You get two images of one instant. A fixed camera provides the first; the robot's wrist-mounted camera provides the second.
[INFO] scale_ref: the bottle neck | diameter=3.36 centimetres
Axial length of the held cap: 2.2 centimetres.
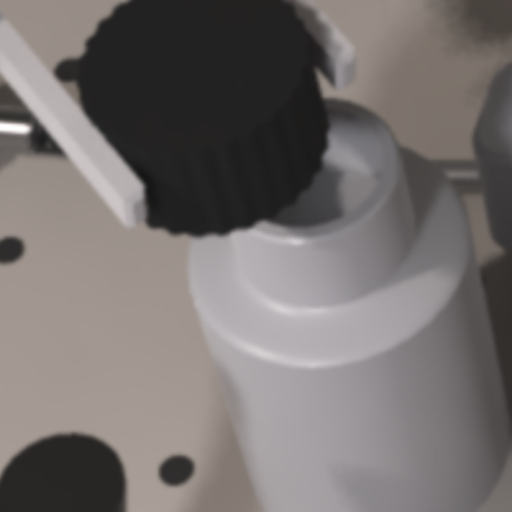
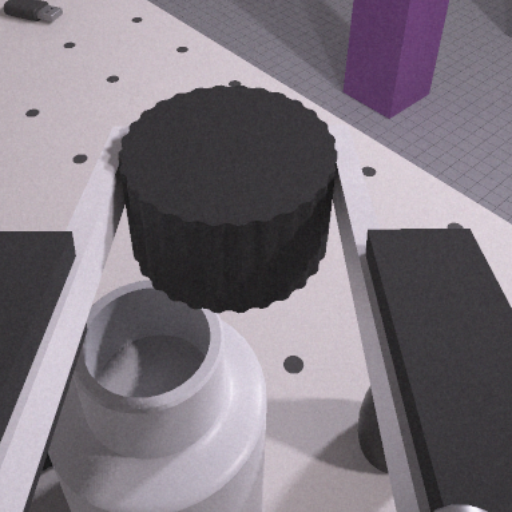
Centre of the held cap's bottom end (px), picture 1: (217, 146)
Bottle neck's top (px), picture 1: (307, 166)
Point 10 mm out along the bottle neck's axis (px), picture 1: (298, 131)
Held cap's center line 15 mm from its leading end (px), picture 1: (200, 89)
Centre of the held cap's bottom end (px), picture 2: (230, 231)
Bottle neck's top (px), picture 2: (147, 338)
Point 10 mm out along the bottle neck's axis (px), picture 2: (143, 310)
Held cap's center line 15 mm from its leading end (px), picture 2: (229, 176)
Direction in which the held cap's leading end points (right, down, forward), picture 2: [-0.01, 0.78, 0.62]
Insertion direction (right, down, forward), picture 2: [-0.01, 0.78, 0.62]
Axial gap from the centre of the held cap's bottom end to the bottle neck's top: 27.3 mm
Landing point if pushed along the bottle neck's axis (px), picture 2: (231, 314)
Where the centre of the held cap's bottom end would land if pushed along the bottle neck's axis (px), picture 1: (245, 243)
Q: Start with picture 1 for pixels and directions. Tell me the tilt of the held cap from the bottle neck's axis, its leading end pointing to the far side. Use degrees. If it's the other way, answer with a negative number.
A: 0
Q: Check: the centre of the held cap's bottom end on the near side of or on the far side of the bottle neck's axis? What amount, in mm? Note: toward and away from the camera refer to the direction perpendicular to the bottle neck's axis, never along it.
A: 13.1 mm to the near side
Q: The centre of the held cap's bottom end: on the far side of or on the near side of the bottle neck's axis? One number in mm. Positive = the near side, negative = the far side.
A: 13.1
